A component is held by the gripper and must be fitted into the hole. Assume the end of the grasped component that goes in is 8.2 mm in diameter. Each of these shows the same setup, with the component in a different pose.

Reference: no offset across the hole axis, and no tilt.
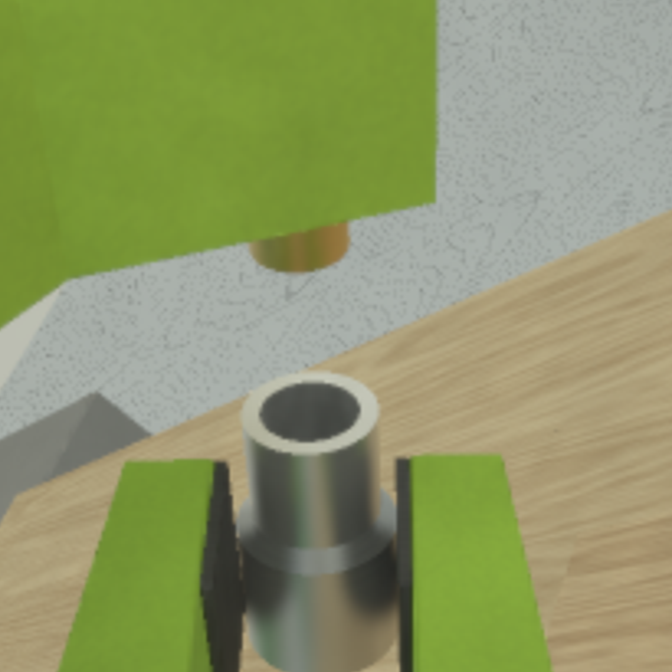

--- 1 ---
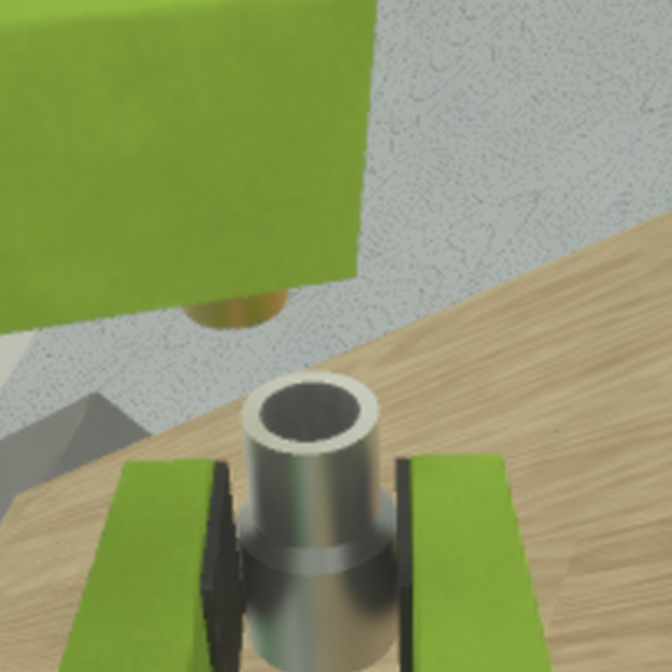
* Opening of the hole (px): [309, 411]
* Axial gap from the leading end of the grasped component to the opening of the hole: 17.7 mm

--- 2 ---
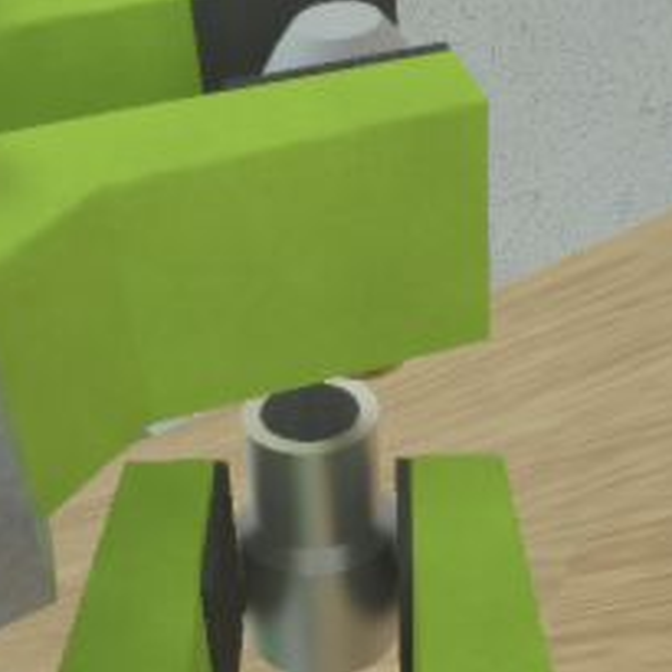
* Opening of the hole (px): [309, 411]
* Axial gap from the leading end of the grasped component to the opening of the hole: 5.1 mm

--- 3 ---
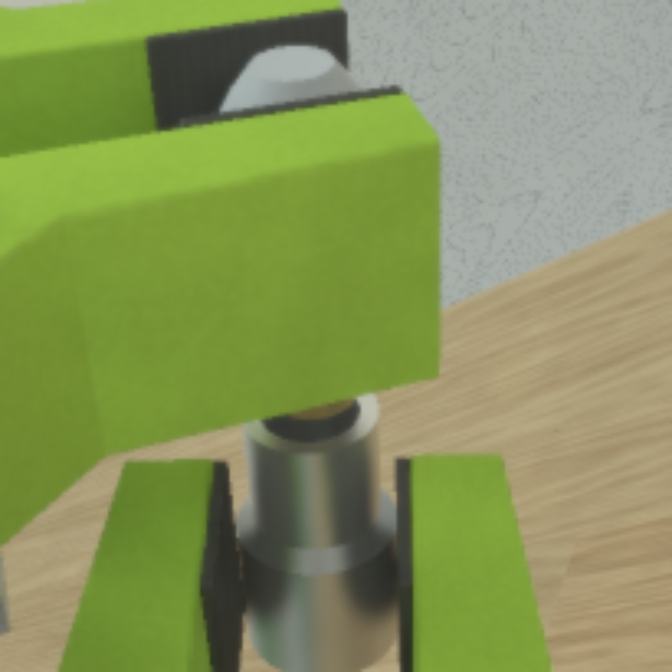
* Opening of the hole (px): [309, 411]
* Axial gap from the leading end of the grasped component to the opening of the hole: 1.9 mm

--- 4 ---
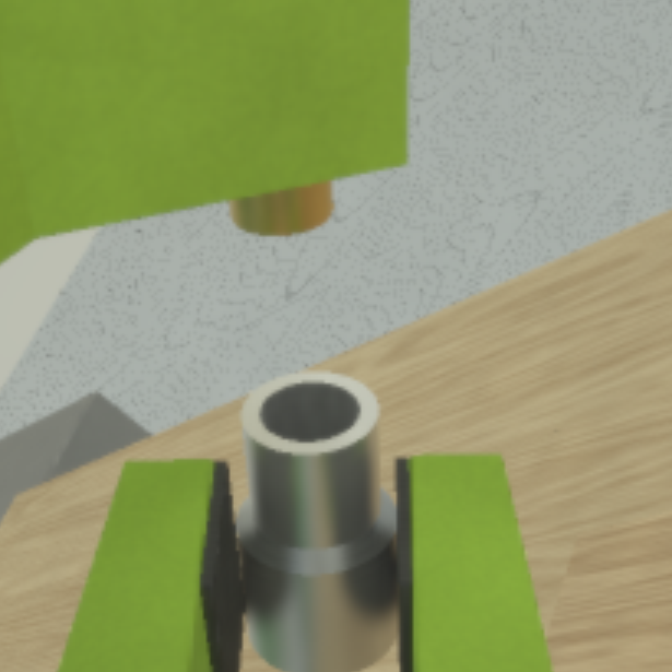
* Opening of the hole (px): [309, 411]
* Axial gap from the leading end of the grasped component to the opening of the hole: 19.8 mm

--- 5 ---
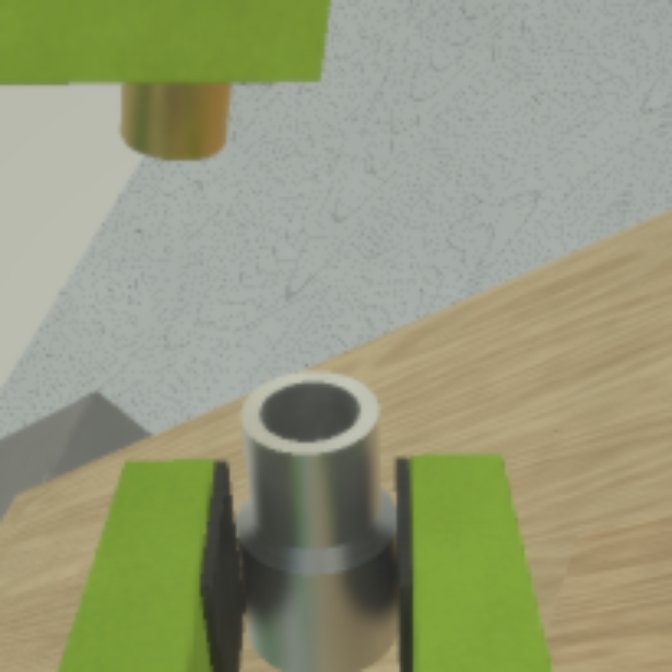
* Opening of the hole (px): [309, 411]
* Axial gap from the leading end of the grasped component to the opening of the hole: 25.7 mm

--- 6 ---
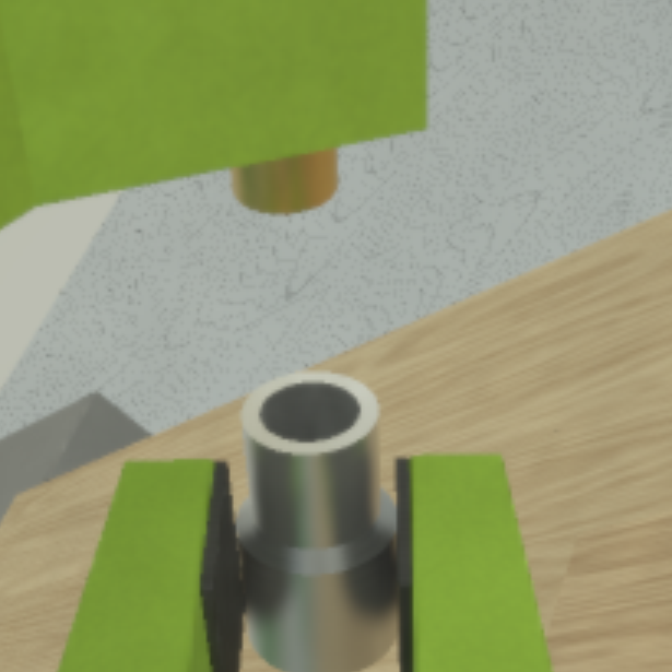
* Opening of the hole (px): [309, 411]
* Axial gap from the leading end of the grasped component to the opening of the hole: 22.6 mm

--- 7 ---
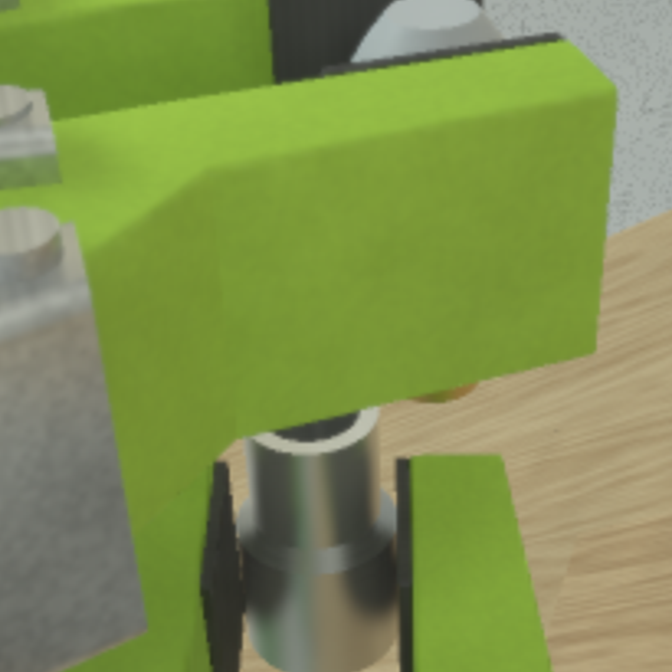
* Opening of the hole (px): [309, 411]
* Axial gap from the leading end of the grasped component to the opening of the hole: 7.7 mm
